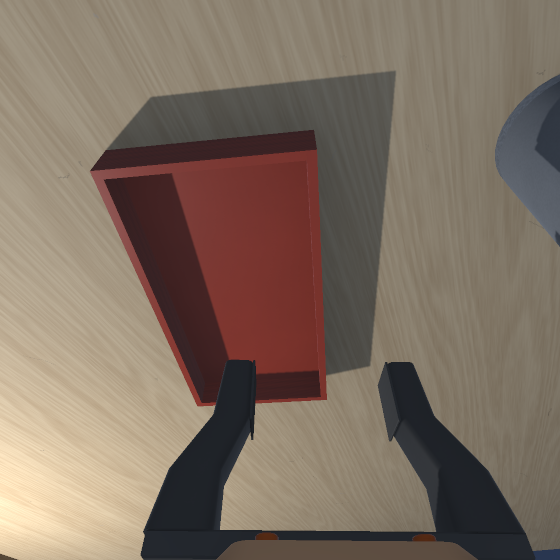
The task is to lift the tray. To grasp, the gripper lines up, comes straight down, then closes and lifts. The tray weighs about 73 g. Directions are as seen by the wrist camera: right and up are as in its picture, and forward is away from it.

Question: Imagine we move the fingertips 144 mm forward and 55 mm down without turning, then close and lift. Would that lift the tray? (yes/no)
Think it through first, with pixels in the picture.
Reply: Open fingertips: [268, 402] and [330, 403]
Their height above the table: 11 mm
Way in: clear.
Between the pads: nothing. They close 6 mm to the side of it.
Answer: no

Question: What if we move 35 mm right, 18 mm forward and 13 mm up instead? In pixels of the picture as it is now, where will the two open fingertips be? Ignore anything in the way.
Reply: [345, 328] and [456, 330]

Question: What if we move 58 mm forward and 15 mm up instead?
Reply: [262, 316] and [352, 317]

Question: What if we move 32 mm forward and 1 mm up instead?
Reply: [260, 352] and [362, 353]

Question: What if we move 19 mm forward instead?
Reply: [257, 361] and [368, 362]
